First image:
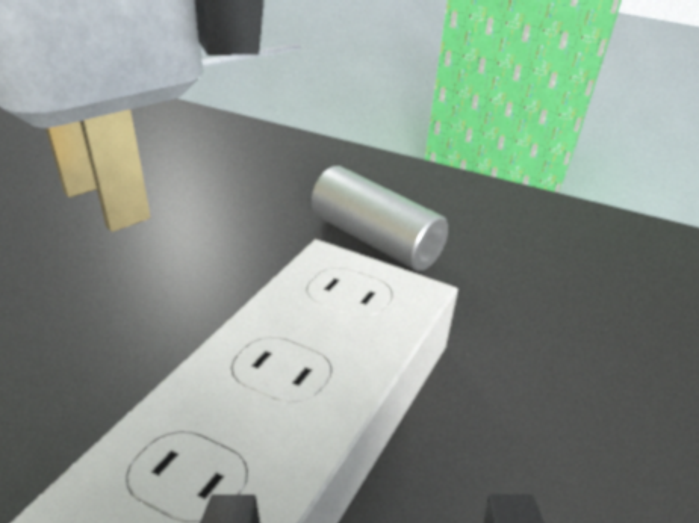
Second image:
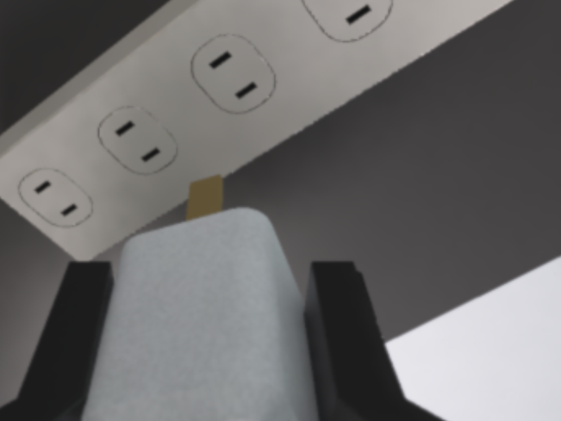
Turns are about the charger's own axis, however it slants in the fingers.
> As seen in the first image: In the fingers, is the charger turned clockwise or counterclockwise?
counterclockwise
